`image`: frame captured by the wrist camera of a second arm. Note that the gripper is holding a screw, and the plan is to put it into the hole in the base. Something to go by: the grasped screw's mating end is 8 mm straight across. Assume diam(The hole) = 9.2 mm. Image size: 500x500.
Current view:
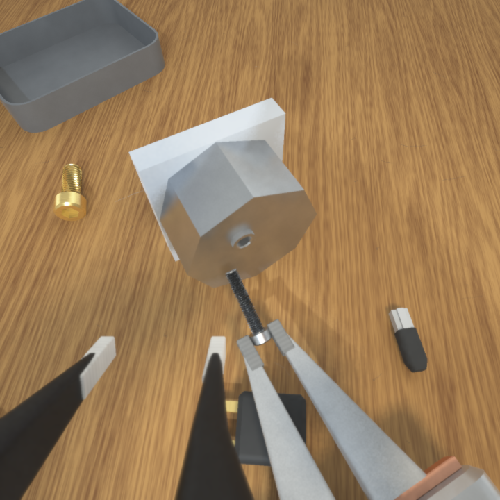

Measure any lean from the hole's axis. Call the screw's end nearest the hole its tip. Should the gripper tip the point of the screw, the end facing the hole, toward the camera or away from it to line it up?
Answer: Away from it

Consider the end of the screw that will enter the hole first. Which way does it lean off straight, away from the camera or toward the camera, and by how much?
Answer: Toward the camera, 30°

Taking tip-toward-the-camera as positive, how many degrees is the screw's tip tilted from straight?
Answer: 30 degrees

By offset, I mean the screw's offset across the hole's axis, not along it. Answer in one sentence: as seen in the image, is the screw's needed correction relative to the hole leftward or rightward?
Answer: Its needed correction is rightward.

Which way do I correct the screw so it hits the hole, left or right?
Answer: right
